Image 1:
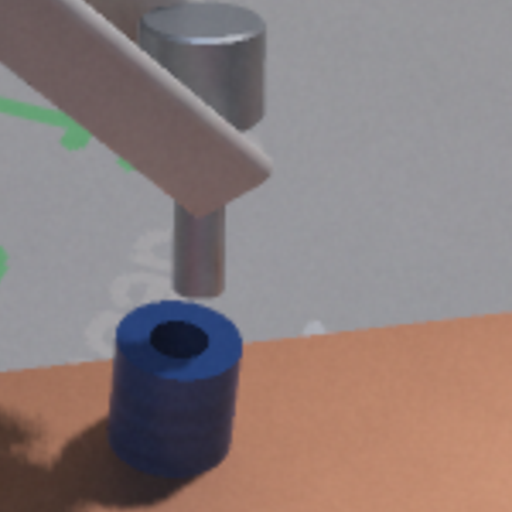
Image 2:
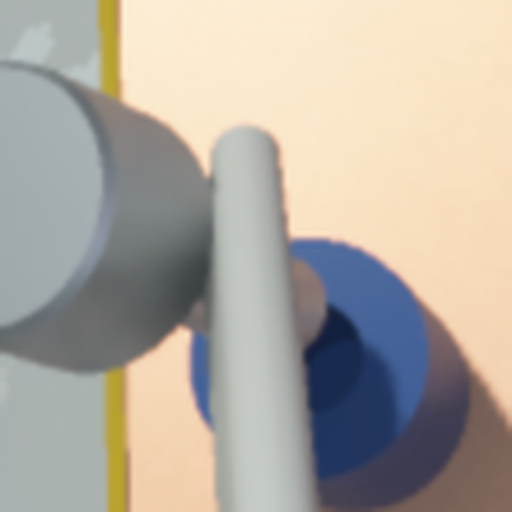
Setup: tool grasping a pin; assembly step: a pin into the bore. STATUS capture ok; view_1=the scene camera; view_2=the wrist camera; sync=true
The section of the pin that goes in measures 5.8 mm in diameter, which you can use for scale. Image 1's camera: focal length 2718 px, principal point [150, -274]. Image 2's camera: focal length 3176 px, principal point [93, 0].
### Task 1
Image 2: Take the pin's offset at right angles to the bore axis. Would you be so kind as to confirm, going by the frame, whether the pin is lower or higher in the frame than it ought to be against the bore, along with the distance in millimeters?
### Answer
Higher, 1.6 mm
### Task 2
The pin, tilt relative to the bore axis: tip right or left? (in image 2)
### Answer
Right
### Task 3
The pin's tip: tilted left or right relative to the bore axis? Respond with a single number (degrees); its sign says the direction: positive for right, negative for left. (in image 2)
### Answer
+13
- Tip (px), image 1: [198, 288]
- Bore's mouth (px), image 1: [179, 339]
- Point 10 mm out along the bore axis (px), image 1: [187, 265]
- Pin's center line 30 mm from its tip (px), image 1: [202, 29]
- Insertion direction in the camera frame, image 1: [-0.08, 0.91, 0.41]
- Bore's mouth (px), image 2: [306, 357]
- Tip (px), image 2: [279, 307]
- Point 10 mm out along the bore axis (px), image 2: [265, 324]
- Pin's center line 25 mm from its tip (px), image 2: [51, 222]
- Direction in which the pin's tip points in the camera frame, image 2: [0.50, 0.25, 0.83]
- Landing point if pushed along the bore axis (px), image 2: [306, 329]
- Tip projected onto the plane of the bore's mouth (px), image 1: [193, 338]
